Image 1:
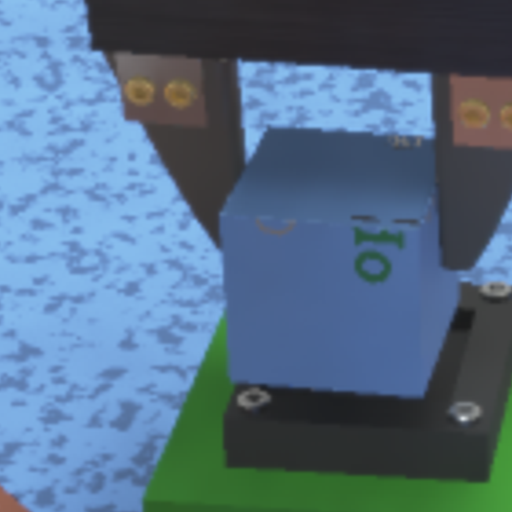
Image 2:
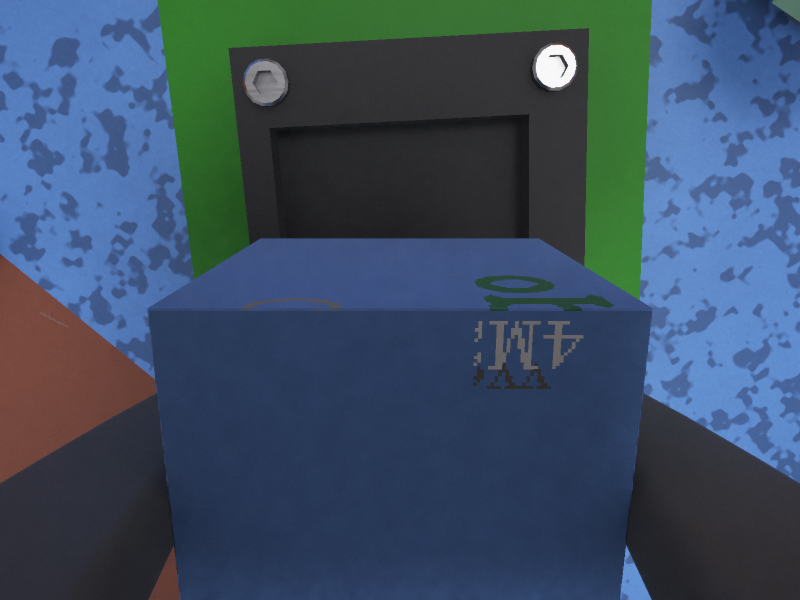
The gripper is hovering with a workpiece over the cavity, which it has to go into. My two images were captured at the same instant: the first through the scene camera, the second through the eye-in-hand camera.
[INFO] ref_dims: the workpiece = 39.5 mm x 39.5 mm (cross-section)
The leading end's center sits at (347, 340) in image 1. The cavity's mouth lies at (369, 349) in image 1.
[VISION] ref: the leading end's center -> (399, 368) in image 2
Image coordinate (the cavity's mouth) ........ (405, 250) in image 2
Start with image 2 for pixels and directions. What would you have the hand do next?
Turn the workpiece 2.9 degrees counterclockwise, as seen from its back end. Shift the workpiece 0.9 mm right and 16.4 mm toward the top of the picture. Then guide it straight in.

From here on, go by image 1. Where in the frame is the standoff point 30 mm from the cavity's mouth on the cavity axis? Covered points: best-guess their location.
(366, 223)

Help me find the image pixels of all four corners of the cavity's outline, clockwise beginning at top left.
(293, 298), (476, 308), (451, 402), (257, 391)

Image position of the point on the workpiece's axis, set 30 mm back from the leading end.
(341, 212)

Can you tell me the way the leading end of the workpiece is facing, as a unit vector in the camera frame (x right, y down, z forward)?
[0.01, 0.87, 0.49]

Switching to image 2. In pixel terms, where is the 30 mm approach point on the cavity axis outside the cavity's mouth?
(407, 285)

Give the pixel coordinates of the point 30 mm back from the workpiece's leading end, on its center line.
(400, 477)

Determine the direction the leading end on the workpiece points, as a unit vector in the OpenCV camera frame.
[0.00, -0.25, 0.97]

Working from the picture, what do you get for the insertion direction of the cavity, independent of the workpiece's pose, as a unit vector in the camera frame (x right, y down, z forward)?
[0.00, -0.22, 0.98]

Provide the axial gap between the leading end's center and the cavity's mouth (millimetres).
11.2 mm

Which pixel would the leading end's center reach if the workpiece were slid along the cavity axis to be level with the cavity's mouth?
(399, 346)

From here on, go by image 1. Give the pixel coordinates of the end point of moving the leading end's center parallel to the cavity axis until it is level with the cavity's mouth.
(348, 387)

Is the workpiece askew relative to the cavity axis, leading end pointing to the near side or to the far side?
Far side

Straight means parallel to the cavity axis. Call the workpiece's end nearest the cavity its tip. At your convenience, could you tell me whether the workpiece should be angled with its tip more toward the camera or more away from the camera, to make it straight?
Toward
